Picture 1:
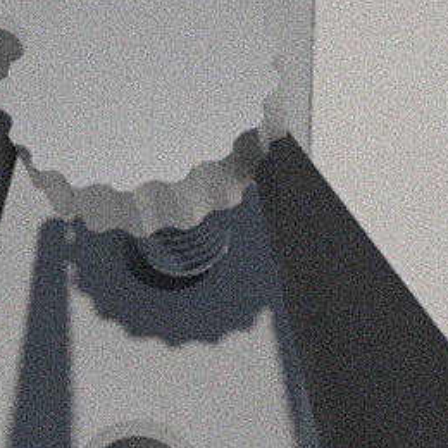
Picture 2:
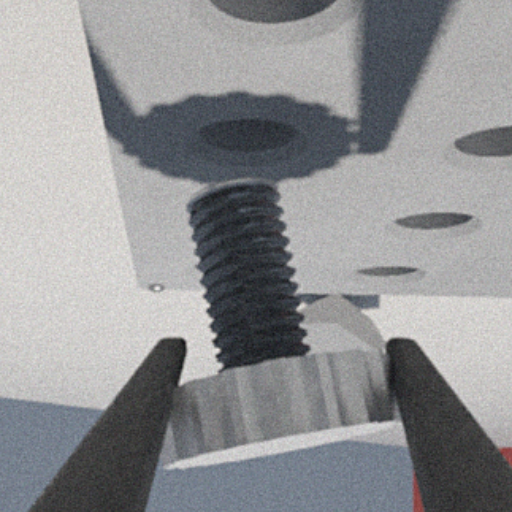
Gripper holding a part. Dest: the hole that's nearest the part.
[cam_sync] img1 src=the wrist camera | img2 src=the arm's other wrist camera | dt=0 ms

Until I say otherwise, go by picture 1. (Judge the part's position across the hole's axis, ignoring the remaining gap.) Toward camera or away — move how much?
4.8 mm away from the camera.
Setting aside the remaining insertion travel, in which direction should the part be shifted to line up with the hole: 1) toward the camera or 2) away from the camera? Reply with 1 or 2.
2
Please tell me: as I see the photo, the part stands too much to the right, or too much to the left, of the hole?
Too much to the right
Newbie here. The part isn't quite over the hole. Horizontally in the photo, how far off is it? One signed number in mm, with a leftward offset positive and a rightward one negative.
-2.7 mm
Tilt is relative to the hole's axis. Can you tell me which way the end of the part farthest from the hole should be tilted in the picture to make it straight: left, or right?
Right
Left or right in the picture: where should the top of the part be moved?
Right
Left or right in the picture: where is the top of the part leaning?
Left
